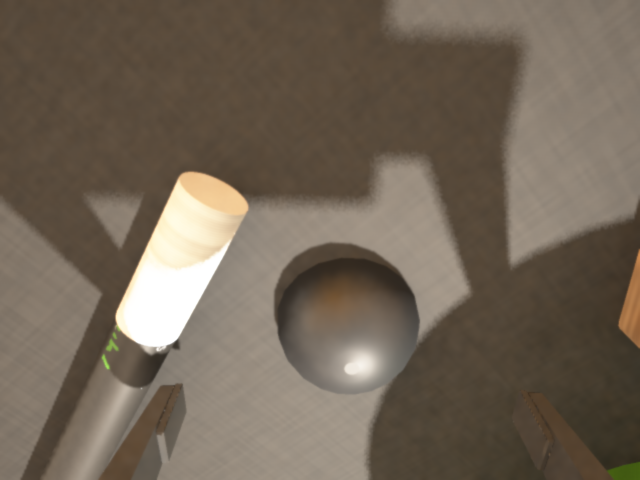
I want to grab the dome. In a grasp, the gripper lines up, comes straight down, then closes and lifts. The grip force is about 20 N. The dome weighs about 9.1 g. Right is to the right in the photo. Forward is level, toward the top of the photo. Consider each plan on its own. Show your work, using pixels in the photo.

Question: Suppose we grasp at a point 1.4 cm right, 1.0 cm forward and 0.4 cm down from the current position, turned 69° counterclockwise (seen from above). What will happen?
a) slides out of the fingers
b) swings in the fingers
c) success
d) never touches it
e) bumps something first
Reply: Open fingertips: (338, 466) and (493, 219)
Their height above the table: 1.0 cm
Way in: clear.
The fingers overlap it by 0.6 cm from their tips.
They meet a corner or a slope.
That's too steep for friction to hold.
Answer: a

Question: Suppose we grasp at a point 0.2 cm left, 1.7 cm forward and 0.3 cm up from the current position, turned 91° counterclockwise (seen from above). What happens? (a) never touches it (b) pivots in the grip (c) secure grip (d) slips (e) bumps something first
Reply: Open fingertips: (349, 183) and (341, 478)
Their height above the table: 1.7 cm
Way in: clear.
The fingers overlap it by 0.3 cm from their tips.
They meet a corner or a slope.
That's too steep for friction to hold.
Answer: d
